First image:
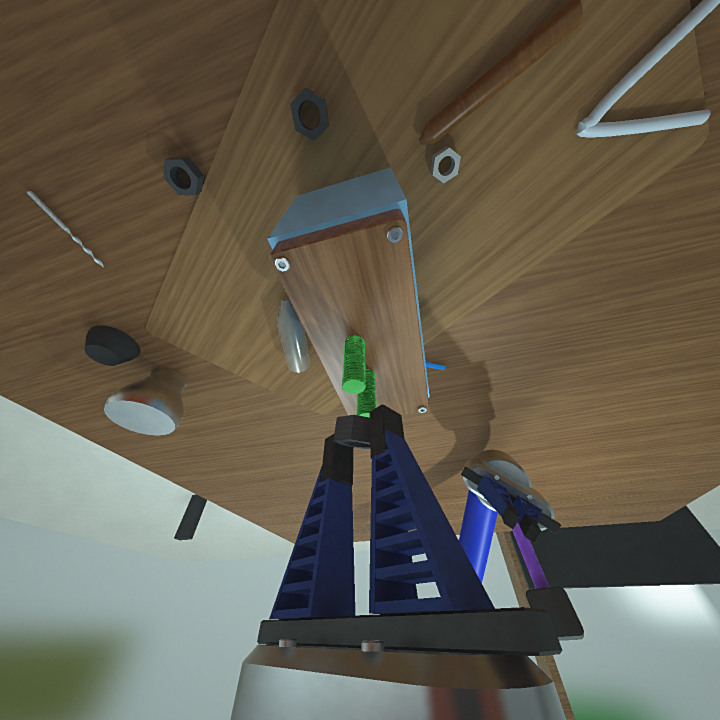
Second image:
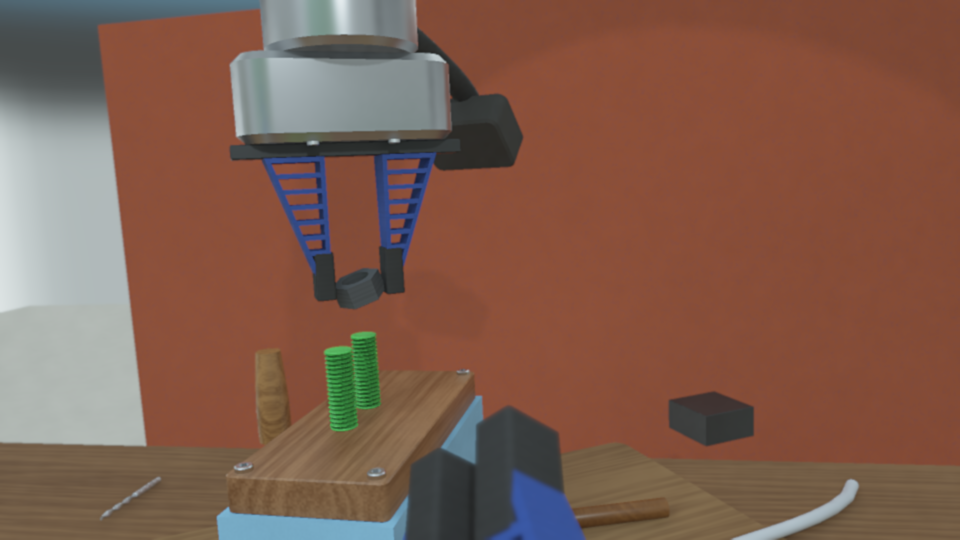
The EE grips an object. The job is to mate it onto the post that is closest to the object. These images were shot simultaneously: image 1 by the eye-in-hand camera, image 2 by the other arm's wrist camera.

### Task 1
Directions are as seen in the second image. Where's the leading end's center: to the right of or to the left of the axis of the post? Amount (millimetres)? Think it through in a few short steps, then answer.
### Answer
Leading end at [363, 298], post at [363, 334]
Gap along the axis ≈ 17.5 mm
Pushed straight on, it lands at [366, 336]
Its miss has a component of 2.4 px to the right
Scale that way ≈ 2.23 px/mm
Offset = 2.4 / 2.23 = 1.1 mm
Answer: 1.1 mm right
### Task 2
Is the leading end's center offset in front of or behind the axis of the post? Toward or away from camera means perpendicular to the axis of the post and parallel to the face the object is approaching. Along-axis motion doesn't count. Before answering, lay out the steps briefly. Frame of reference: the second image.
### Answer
The second image: leading end at [363, 298], post at [363, 334]
The first image: leading end at [360, 421], post at [353, 387]
Let g be the gap along the axis, d the offset away from the second image's camera, and s the offset to the right in the second image
s ≈ 1.1 mm
In the second image it looks 16.2 mm out along the axis: 0.98 g + 0.21 d = 16.2
In the first image it looks 15.2 mm out along the axis: 0.77 g - 0.5 d - 0.4 s = 15.2
Solving: g = 17.5 mm, d = -4.4 mm
Answer: in front
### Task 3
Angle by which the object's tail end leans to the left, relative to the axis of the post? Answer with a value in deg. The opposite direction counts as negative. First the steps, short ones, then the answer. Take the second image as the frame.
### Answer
Leading end at [363, 298]
10 mm back along its center line: [355, 278]
If it were straight, that would be at [361, 276]
The difference has a component of 6.7 px to the left
At about 2.28 px/mm, that's 6.7 / 2.28 = 2.9 mm
Its tail end leans asin(2.9 / 10) = 17° that way, so its leading end points to the right
Answer: 17
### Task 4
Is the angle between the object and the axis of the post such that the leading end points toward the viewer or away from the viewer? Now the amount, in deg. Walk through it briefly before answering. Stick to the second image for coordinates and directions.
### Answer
If it were straight, the object would be seen about 81° from end-on
It's seen about 70° from end-on
Its tail end leans 81 - 70 = 11° toward the viewer, so its leading end points away from the viewer
Answer: 11° away
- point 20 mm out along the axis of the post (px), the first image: [352, 422]
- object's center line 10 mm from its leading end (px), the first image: [358, 444]
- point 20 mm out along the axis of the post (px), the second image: [360, 291]
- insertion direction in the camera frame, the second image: [0.05, 0.99, 0.13]
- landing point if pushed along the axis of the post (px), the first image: [360, 391]
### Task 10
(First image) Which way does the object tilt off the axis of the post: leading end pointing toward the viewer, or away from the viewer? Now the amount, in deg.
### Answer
20° toward
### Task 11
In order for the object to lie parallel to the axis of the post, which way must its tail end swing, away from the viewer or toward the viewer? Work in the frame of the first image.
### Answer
toward
